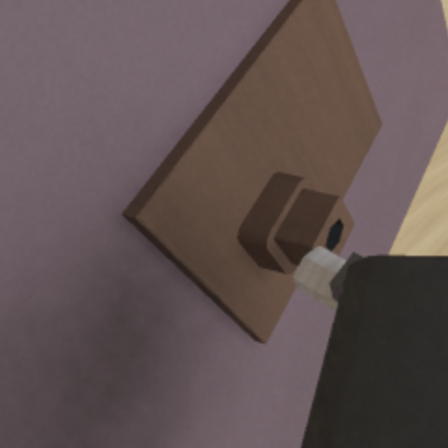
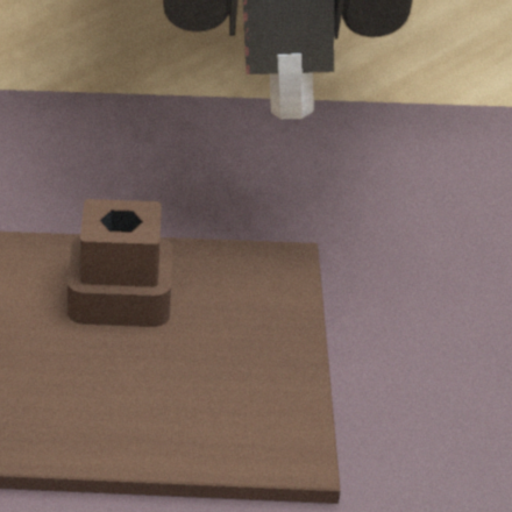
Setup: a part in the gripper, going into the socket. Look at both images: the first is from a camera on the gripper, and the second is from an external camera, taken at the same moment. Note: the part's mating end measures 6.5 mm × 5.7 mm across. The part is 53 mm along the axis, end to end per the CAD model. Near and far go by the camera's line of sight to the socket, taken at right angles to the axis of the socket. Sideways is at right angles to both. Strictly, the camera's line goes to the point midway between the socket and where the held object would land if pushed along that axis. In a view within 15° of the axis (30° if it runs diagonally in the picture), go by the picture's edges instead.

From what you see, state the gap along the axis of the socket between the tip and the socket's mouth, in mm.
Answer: 11 mm
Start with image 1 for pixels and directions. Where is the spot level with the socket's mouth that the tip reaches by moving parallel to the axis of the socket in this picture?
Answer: (243, 249)
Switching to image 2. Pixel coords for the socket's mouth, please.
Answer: (121, 221)
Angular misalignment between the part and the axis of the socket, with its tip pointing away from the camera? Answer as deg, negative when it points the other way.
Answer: -11.2
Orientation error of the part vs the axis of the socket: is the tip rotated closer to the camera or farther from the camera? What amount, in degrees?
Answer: closer, 11.2°
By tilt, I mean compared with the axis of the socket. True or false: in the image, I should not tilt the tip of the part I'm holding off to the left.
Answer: False
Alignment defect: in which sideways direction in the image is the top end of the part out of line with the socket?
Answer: Left
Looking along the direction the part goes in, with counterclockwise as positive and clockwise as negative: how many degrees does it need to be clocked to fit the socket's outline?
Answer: 5.8°
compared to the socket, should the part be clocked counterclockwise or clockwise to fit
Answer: counterclockwise
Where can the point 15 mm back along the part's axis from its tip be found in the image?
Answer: (289, 18)
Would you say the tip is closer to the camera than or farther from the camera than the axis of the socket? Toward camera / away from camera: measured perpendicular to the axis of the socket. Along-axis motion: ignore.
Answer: farther
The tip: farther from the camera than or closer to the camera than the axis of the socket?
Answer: farther
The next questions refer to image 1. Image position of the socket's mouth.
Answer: (334, 235)
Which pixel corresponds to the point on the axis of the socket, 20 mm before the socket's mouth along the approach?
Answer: (428, 257)
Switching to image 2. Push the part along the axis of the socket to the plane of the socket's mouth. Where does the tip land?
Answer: (286, 172)
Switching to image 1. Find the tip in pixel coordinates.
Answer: (307, 266)
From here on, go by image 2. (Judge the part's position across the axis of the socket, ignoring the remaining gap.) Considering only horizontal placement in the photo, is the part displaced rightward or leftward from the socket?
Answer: It's displaced rightward.
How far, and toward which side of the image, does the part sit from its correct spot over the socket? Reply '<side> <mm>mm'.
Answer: right 25mm
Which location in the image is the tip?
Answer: (292, 112)
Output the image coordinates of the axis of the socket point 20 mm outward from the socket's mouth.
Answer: (123, 108)
